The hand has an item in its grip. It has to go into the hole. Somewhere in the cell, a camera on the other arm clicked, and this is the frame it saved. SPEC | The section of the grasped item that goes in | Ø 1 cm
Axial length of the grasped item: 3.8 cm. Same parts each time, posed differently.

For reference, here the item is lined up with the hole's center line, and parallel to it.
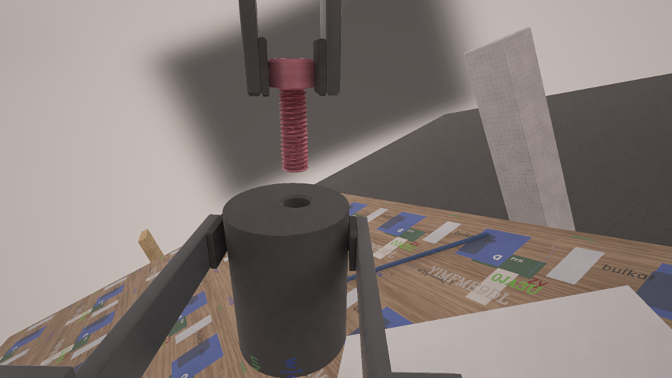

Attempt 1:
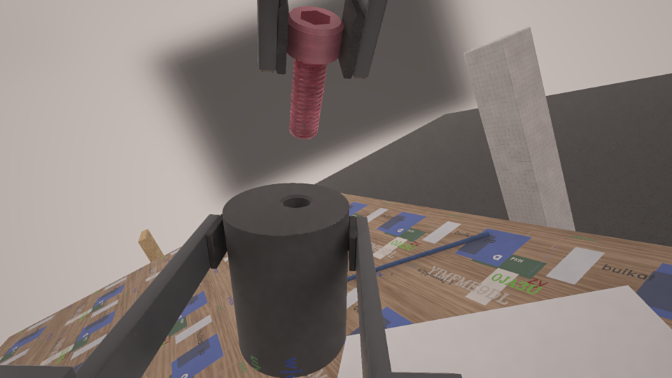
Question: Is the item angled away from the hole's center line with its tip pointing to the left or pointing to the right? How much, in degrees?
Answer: 6° left
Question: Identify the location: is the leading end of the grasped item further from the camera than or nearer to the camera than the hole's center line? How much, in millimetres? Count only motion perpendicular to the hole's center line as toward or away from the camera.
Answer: 3.8 mm nearer
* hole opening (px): (296, 200)
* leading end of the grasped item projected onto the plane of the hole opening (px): (305, 204)
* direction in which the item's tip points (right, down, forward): [-0.16, 0.64, 0.75]

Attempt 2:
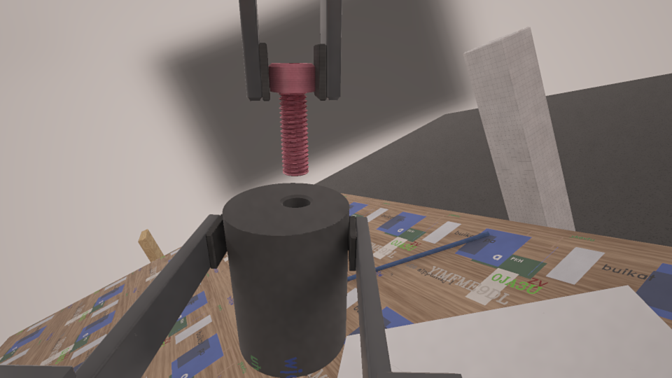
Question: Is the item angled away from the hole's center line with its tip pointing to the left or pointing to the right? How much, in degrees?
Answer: 0°
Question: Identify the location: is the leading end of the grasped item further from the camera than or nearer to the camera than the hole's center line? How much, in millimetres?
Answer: 0.1 mm nearer
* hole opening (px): (296, 200)
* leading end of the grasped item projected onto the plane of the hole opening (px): (296, 200)
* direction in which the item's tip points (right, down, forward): [-0.01, 0.93, 0.37]
